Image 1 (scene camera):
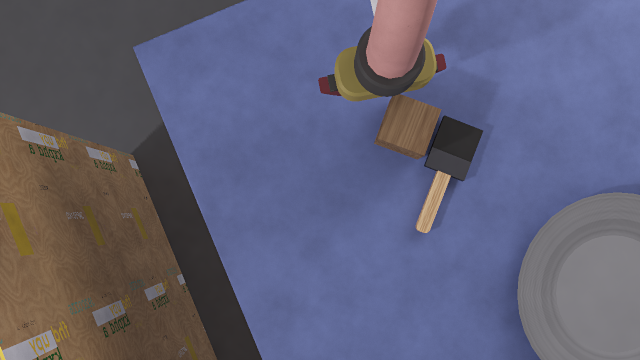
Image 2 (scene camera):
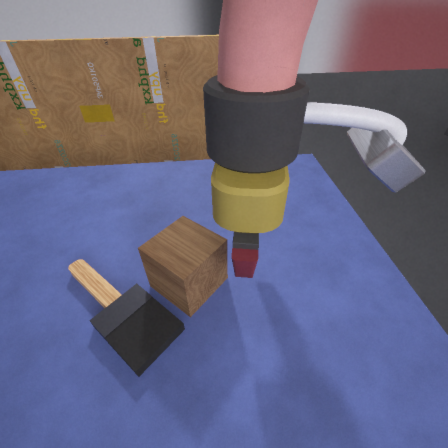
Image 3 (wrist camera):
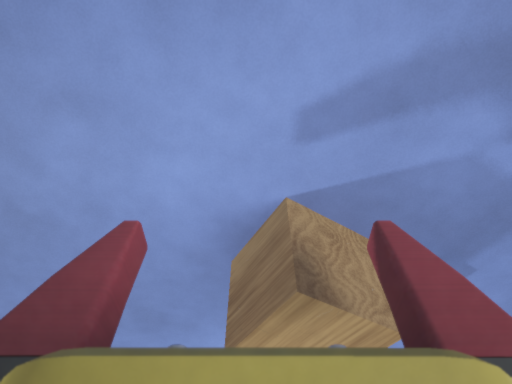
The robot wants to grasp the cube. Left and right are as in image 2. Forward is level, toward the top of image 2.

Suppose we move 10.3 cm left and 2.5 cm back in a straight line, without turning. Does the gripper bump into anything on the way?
Yes.
